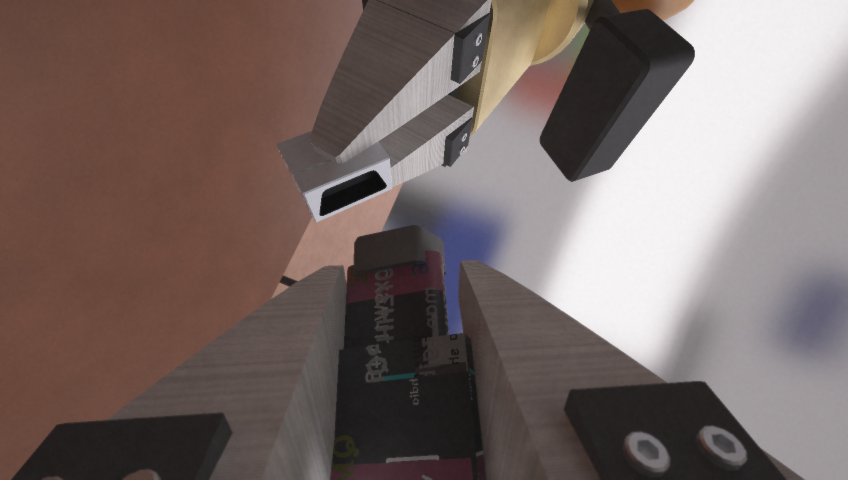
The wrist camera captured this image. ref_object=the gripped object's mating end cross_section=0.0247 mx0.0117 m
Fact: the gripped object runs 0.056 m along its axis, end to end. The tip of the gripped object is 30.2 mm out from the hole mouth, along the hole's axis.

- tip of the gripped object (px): (393, 240)
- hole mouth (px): (352, 191)
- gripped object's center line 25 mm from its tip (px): (395, 333)
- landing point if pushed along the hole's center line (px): (346, 164)
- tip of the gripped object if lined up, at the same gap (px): (395, 262)
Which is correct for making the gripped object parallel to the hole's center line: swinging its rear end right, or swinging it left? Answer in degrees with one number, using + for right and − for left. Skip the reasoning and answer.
27
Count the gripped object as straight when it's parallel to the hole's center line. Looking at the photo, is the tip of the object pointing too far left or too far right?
It's pointing too far right.
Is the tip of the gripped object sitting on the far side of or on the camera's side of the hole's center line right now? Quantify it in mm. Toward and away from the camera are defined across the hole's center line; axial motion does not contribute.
12.9 mm to the camera's side
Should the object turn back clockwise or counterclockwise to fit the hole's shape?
clockwise
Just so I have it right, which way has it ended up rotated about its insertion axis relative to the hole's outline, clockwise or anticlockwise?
Anticlockwise
